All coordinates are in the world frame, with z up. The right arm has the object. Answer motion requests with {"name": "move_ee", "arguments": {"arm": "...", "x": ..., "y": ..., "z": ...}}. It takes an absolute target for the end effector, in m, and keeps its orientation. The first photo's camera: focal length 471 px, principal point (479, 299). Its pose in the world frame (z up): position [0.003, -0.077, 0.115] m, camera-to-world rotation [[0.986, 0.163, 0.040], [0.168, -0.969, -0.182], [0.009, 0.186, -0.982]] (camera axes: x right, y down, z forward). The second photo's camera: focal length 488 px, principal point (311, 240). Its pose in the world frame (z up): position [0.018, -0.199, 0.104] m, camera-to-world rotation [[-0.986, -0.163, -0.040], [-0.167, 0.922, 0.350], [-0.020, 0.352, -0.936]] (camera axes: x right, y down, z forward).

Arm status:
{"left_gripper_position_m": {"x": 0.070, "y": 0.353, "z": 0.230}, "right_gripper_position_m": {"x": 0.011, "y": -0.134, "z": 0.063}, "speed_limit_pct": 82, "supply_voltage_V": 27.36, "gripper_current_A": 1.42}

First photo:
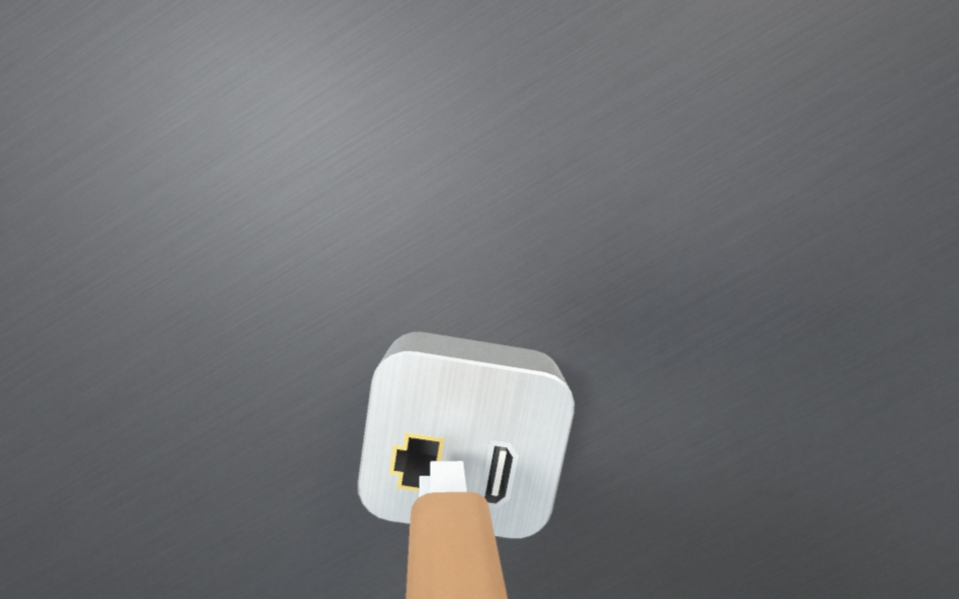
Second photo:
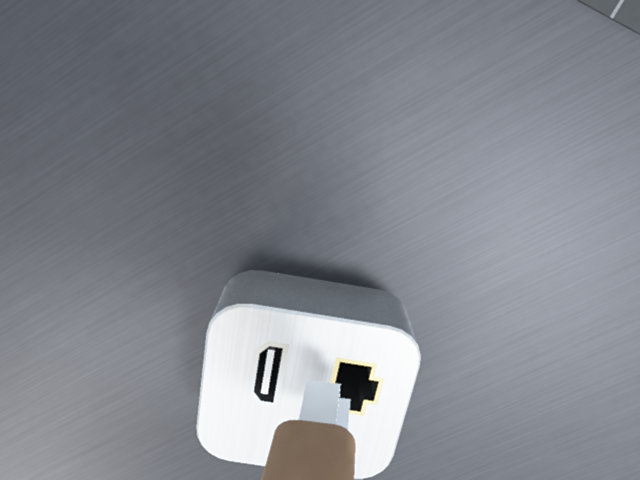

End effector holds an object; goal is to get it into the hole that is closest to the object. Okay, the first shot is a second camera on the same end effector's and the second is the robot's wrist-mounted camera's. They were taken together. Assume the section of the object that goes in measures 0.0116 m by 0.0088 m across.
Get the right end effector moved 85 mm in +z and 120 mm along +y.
{"name": "move_ee", "arguments": {"arm": "right", "x": 0.011, "y": -0.014, "z": 0.148}}
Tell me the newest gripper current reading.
1.42 A
